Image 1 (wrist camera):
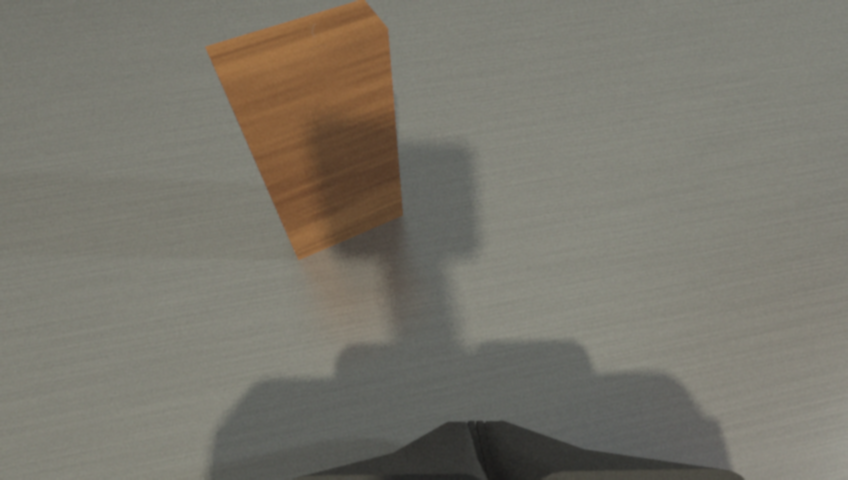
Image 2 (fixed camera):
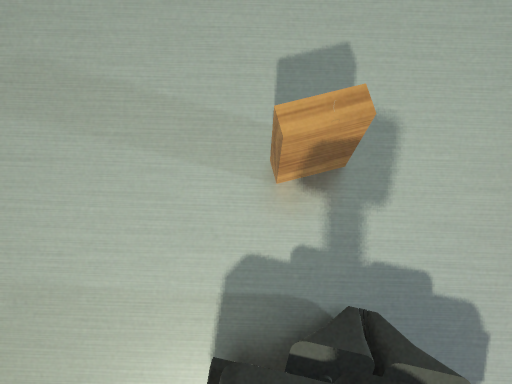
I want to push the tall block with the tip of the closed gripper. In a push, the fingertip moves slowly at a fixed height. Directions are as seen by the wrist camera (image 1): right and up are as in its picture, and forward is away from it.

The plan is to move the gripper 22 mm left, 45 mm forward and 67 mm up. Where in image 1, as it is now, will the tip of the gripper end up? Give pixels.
(388, 171)

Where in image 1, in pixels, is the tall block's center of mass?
(326, 149)

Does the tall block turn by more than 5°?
Yes
